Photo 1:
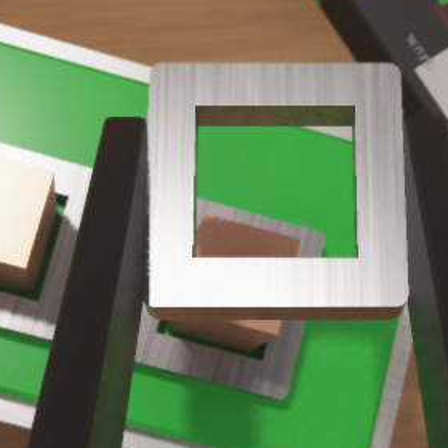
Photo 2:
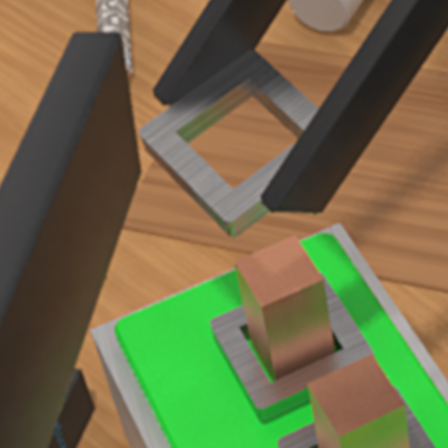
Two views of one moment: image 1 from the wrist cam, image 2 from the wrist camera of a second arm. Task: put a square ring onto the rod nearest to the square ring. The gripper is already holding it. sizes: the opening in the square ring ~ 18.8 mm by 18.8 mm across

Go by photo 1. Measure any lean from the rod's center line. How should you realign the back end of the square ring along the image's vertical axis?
Tilt it down
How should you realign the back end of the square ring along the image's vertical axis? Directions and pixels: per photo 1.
Tilt it down
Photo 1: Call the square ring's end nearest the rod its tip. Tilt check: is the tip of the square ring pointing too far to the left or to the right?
right
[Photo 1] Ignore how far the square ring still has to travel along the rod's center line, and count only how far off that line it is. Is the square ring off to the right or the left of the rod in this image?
The left
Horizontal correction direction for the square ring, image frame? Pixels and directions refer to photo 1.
right
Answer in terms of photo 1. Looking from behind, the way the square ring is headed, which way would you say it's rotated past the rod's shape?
Counterclockwise.
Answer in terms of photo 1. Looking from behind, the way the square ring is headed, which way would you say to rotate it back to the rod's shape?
Clockwise.
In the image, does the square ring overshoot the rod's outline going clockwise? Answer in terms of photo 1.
No.
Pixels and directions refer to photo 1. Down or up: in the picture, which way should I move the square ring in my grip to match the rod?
down
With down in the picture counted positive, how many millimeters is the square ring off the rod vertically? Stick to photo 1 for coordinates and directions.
-3 mm
